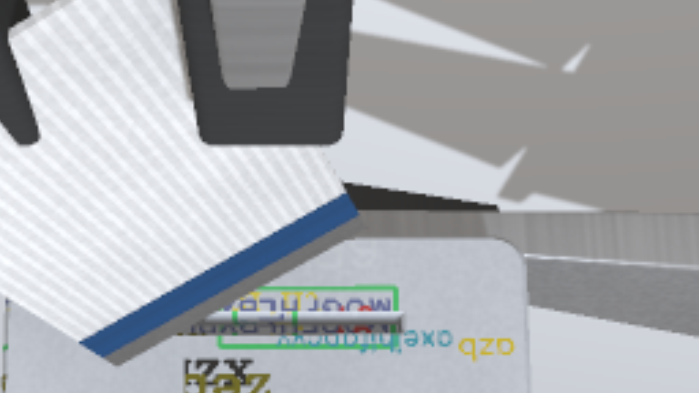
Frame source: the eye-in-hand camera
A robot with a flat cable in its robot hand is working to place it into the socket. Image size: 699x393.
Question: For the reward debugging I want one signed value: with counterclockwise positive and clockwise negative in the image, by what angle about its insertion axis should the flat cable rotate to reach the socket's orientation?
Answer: -25°

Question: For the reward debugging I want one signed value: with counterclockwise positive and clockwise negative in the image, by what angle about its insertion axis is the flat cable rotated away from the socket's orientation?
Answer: 25°

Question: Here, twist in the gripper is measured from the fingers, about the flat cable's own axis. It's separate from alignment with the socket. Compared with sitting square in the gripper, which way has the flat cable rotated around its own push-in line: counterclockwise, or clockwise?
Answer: It has rotated counterclockwise, by 26 degrees.

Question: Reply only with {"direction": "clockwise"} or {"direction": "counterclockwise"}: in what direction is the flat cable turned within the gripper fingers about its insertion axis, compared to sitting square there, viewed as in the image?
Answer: {"direction": "counterclockwise"}

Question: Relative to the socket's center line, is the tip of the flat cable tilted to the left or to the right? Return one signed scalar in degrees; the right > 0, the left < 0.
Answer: 14

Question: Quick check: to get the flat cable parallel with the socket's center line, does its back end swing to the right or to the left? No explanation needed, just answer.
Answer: right

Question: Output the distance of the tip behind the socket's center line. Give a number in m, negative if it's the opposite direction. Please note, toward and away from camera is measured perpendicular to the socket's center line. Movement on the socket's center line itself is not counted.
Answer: 0.0017

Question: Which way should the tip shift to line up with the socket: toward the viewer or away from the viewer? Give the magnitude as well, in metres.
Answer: 0.0017 m toward

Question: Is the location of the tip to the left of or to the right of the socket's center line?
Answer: left

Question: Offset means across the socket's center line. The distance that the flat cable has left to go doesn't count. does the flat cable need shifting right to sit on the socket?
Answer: yes

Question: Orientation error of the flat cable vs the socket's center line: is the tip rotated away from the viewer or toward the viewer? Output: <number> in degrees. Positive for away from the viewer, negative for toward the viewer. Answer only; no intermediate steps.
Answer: 1

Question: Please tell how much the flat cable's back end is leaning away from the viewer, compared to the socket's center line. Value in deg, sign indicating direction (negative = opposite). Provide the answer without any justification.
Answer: -1

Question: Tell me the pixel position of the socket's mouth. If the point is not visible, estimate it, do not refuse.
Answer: [258, 323]

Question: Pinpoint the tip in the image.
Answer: [237, 294]

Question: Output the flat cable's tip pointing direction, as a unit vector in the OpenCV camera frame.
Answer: [0.24, 0.15, 0.96]

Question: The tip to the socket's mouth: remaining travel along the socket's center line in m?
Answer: 0.0050 m

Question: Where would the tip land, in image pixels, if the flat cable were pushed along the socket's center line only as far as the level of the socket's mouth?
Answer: [239, 309]

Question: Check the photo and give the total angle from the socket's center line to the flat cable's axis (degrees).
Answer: 14
